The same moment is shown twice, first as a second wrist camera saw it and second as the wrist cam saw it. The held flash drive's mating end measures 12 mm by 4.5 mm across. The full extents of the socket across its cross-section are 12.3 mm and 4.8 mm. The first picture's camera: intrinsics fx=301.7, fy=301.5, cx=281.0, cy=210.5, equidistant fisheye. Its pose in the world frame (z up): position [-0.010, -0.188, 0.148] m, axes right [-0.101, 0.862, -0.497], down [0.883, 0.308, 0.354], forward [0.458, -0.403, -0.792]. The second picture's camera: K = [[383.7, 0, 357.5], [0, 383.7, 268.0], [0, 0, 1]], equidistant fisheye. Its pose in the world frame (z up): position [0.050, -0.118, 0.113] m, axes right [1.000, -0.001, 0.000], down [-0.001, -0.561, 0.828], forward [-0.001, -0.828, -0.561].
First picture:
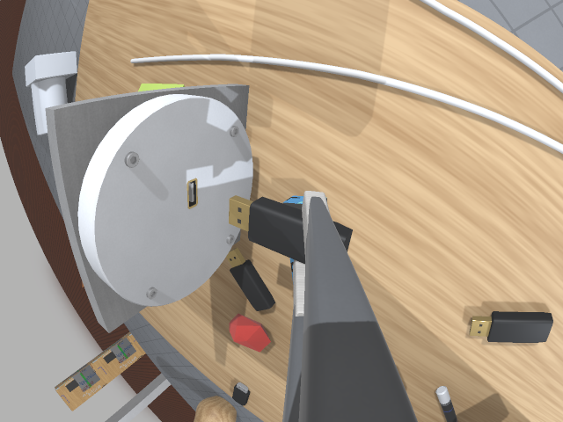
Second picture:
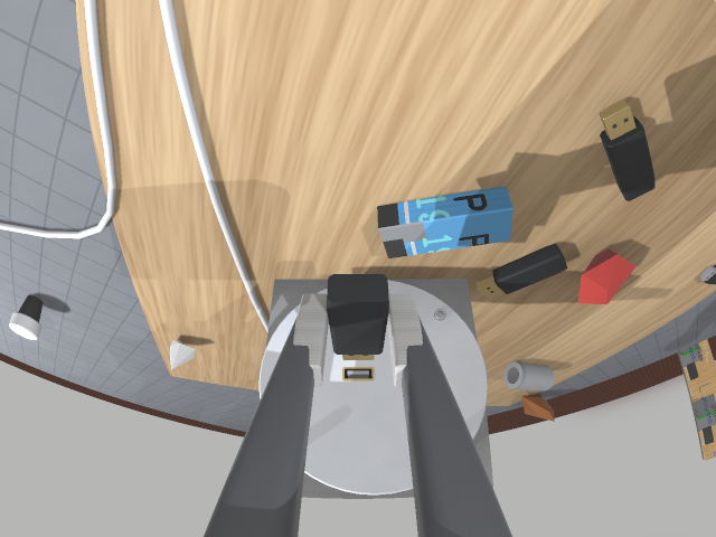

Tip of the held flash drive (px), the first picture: [231, 209]
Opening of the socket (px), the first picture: [192, 193]
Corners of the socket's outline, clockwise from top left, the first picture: [188, 183], [195, 180], [196, 203], [189, 207]
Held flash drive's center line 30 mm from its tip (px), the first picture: [294, 233]
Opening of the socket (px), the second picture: [358, 373]
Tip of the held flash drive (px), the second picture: [358, 354]
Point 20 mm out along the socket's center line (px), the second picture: [358, 358]
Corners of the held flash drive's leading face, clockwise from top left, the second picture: [342, 349], [373, 349], [374, 360], [342, 360]
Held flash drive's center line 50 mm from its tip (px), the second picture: [357, 288]
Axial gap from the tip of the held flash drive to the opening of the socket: 24 mm
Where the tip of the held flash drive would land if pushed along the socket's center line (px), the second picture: [358, 373]
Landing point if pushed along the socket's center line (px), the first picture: [192, 193]

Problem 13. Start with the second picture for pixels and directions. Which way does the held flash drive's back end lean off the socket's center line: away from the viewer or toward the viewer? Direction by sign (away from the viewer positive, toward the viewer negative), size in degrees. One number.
-0.3

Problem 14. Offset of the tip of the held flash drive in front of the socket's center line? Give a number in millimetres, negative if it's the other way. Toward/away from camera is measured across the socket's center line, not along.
0
